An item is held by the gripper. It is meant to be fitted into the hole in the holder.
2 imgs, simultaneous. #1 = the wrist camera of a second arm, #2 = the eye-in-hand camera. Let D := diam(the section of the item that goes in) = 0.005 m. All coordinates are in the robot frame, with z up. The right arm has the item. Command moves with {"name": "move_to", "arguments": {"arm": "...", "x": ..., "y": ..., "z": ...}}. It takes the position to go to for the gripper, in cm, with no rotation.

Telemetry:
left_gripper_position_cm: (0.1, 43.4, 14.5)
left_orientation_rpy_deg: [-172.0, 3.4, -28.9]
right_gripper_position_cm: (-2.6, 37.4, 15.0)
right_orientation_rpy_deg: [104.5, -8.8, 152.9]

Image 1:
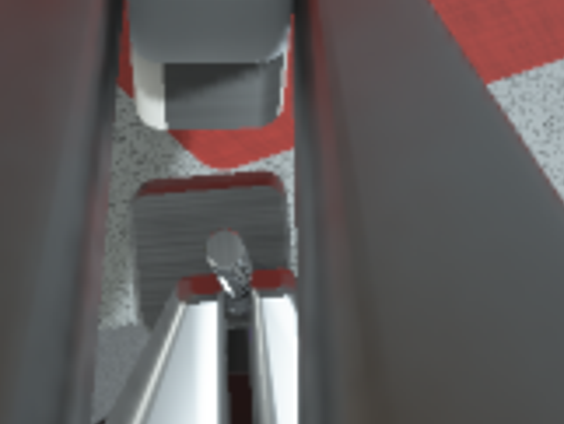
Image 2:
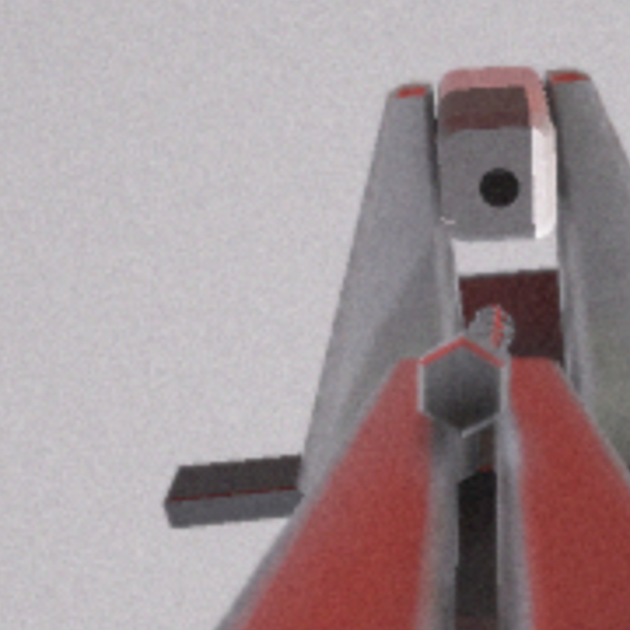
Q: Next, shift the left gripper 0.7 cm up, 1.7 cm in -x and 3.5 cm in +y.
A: {"name": "move_to", "arguments": {"arm": "left", "x": -1.6, "y": 46.9, "z": 15.2}}
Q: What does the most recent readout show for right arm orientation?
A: [104.5, -8.8, 152.9]
